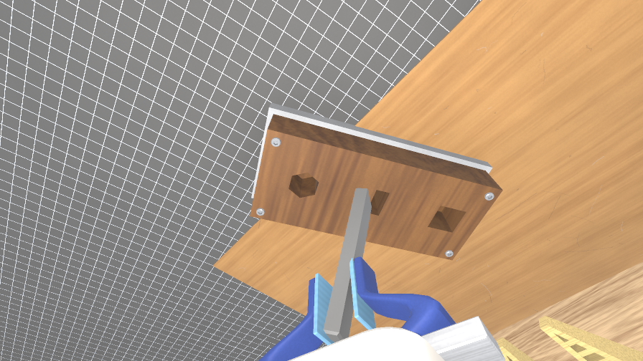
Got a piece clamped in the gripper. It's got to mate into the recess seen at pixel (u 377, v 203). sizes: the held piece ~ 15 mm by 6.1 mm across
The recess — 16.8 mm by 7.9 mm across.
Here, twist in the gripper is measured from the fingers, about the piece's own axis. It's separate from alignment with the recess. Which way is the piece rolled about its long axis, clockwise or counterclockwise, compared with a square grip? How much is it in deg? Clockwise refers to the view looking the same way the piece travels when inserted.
clockwise, 21°
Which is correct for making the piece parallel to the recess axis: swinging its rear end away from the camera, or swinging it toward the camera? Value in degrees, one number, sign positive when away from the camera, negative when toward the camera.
-13
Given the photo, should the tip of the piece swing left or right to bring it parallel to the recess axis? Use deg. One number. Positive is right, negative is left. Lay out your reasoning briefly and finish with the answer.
Tip at (364, 196)
50 mm back along its center line: (345, 288)
If it were straight, that would be at (378, 271)
The difference has a component of 37.7 px left
At about 2.5 px/mm, that's 37.7 / 2.5 = 15.1 mm
Its rear end leans asin(15.1 / 50) = 18° that way, so its tip points right
Answer: -18
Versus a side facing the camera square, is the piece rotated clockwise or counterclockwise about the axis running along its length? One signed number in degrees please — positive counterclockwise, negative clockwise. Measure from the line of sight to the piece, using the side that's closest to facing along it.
16
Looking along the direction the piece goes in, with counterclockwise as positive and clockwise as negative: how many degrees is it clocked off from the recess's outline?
29°
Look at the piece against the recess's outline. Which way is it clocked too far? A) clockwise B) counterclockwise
B
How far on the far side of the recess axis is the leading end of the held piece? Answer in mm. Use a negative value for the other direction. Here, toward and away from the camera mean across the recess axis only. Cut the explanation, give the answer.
-14.6
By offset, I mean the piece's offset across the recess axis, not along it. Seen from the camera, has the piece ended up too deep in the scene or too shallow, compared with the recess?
Too shallow
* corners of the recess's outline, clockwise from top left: (376, 189), (389, 193), (378, 215), (366, 212)
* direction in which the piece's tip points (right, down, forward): [0.24, -0.74, 0.63]
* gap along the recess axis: 11.2 mm
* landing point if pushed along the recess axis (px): (361, 184)
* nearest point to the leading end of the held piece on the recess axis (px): (380, 215)
